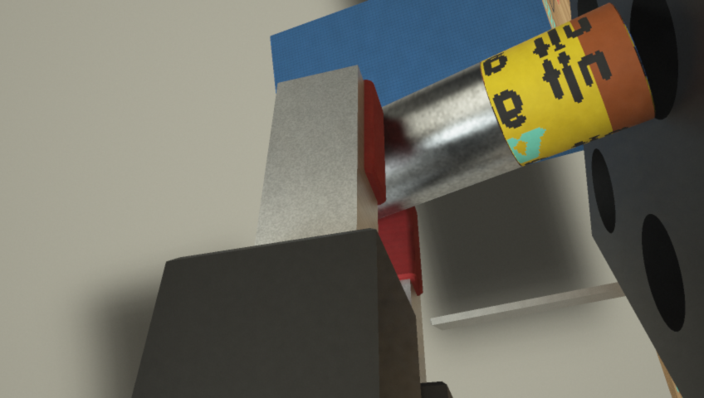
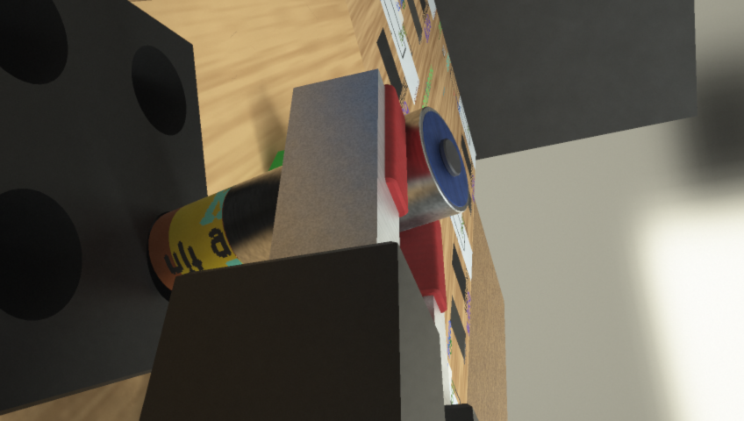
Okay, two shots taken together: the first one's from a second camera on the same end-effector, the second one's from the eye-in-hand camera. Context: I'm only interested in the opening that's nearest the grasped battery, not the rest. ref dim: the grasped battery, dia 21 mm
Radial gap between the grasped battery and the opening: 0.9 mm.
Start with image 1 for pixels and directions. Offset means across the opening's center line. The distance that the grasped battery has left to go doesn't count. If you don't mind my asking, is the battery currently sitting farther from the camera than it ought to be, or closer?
farther

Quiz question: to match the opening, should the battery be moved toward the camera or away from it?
Toward it

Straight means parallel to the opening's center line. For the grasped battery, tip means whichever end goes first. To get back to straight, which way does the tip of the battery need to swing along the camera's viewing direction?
Away from the camera

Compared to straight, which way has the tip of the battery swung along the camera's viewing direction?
Toward the camera

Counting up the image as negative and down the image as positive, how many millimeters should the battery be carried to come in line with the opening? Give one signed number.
-1 mm

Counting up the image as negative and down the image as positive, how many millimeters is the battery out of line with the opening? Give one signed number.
+1 mm

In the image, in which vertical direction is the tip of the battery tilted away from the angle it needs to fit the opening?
Up

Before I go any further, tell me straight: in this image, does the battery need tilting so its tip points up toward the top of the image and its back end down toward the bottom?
No

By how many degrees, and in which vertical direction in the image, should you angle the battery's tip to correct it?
12° down
